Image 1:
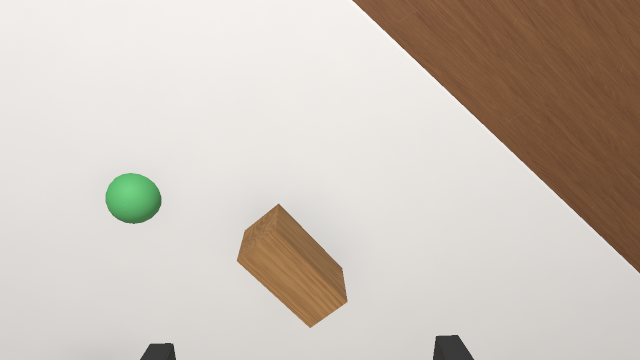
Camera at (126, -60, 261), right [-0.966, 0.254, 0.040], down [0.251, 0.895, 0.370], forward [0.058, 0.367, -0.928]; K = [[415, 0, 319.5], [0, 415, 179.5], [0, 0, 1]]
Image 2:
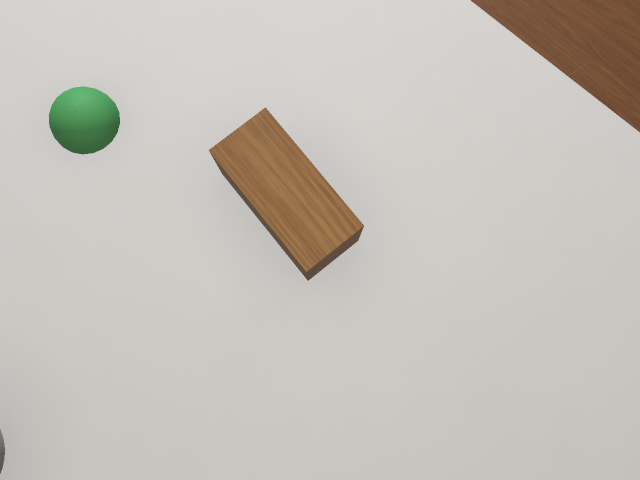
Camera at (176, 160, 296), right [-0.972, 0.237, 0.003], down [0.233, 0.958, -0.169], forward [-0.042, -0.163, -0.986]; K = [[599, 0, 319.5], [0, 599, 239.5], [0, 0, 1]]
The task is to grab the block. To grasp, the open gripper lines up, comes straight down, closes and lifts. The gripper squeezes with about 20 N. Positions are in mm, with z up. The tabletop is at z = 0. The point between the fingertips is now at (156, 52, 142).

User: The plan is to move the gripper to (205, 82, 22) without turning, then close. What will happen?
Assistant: A finger hits the block on the way in.

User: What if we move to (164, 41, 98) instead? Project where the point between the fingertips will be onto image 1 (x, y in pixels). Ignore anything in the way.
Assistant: (282, 265)

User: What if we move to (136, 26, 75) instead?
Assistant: (330, 202)
